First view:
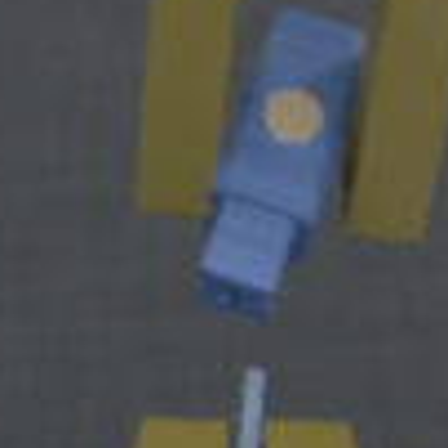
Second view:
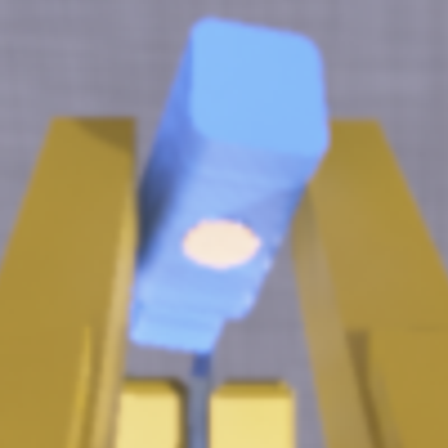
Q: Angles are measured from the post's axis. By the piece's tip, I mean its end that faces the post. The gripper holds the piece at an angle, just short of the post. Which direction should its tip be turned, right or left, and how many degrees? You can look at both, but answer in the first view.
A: Right, 14 degrees
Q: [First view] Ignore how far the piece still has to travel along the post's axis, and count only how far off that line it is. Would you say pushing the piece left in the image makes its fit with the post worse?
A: Yes
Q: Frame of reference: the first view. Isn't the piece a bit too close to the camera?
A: No
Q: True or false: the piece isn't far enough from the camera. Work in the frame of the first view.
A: False
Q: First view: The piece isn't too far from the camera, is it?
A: Yes, it is.
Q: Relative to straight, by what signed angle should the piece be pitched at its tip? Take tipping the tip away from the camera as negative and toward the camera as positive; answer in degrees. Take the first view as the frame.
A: +2°
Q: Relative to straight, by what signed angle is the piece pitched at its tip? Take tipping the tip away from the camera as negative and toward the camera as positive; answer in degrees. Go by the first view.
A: -2°
